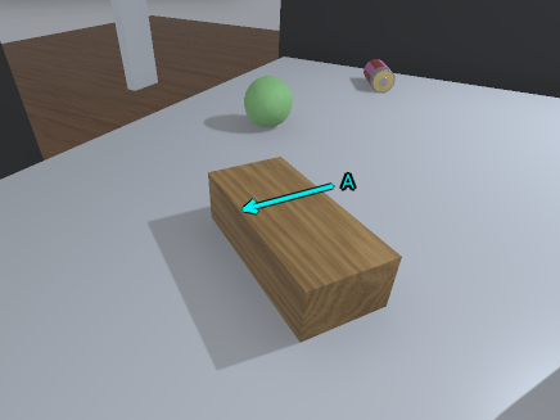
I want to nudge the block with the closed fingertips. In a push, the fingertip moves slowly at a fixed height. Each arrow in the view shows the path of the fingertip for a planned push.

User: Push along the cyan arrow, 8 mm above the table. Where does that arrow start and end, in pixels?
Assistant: From (331, 186) to (244, 209)

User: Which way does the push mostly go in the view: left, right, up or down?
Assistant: left

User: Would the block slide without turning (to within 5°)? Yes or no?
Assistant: No
